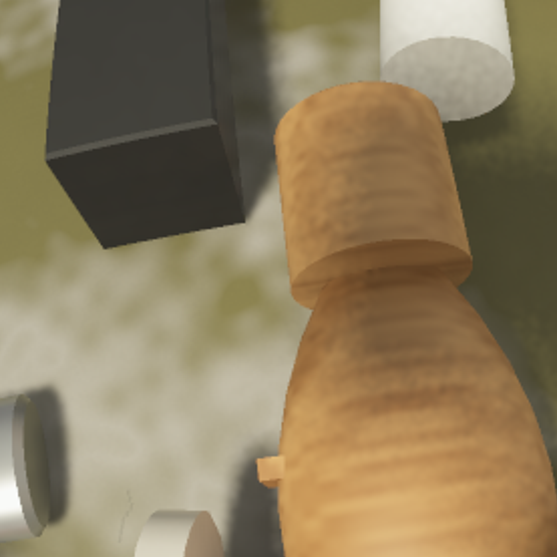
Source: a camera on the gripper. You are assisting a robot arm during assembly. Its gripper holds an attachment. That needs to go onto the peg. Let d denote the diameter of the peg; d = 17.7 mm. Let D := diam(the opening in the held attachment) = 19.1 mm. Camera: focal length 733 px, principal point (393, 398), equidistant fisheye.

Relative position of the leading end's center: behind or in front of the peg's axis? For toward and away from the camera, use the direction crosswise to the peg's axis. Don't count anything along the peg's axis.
Behind
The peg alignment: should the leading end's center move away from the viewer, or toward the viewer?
Toward
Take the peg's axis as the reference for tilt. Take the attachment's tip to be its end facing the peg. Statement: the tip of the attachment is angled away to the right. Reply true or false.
false
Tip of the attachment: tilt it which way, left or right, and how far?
8° to the right
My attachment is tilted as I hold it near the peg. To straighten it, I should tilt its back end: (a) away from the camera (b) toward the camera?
b
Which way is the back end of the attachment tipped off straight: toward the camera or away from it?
The back end is tipped away from the camera.
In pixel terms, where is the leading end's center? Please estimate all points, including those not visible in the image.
(357, 131)
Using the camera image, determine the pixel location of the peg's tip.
(447, 81)
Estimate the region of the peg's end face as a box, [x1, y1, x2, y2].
[380, 36, 514, 121]
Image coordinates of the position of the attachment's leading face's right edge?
(439, 120)
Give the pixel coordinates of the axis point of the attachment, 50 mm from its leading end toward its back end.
(418, 507)
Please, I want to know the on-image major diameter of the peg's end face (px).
134 px
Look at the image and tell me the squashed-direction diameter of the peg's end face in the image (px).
84 px
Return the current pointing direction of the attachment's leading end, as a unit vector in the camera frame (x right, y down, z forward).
[-0.15, -0.96, 0.23]
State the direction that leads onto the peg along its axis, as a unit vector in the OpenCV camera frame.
[-0.01, -0.96, 0.27]
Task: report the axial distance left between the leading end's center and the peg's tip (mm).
4.5 mm
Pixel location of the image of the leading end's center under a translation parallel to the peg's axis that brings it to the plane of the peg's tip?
(358, 106)
